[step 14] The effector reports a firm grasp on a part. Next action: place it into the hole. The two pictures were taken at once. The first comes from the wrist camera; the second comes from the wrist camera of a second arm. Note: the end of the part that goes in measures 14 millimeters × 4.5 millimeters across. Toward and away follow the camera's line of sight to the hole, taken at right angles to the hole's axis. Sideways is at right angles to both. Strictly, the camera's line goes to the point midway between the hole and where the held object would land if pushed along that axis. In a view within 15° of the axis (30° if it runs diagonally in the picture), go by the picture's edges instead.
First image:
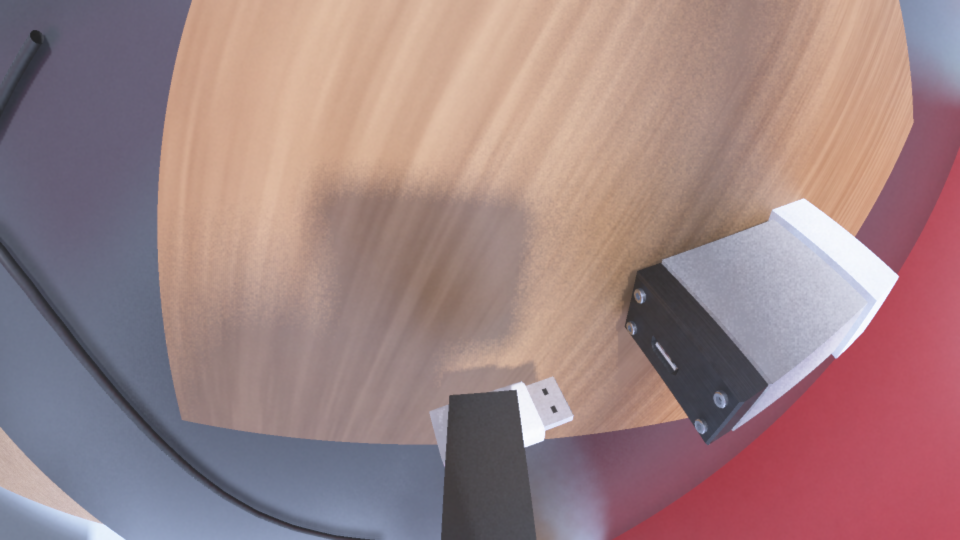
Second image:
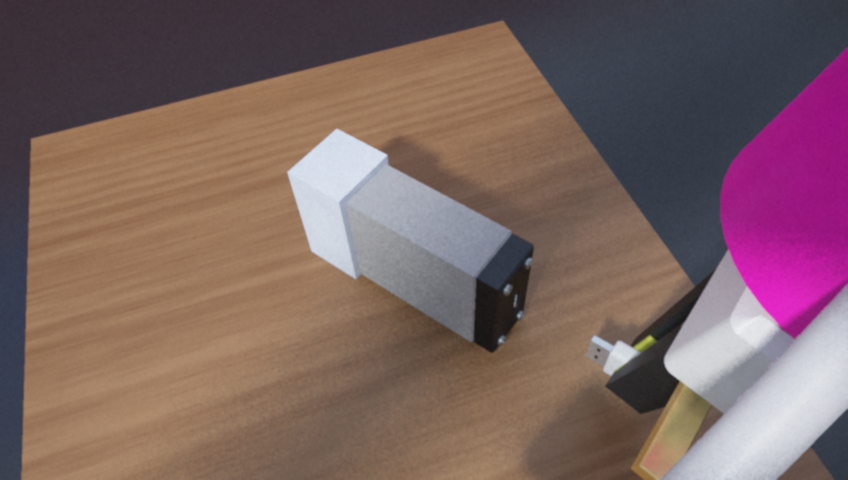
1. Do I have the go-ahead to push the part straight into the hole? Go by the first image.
Yes. It's lined up and straight, so slide it straight in.

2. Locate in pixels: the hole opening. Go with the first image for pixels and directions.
(663, 357)

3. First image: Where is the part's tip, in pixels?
(563, 399)

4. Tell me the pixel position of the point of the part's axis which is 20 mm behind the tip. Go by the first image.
(496, 422)

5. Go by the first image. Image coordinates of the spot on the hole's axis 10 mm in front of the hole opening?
(637, 368)

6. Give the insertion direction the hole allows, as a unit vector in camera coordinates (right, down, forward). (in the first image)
[0.95, -0.27, 0.15]

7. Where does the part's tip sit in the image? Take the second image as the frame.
(590, 344)

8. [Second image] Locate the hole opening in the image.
(517, 301)

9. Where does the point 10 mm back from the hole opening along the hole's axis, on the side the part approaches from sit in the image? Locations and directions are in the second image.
(537, 312)

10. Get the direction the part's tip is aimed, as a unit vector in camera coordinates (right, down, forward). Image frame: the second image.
[-0.81, -0.46, 0.38]

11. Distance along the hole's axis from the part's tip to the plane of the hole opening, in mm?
35.4 mm

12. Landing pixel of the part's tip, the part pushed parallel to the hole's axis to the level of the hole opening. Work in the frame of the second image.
(516, 301)

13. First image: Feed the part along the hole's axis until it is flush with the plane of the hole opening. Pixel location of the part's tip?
(663, 356)
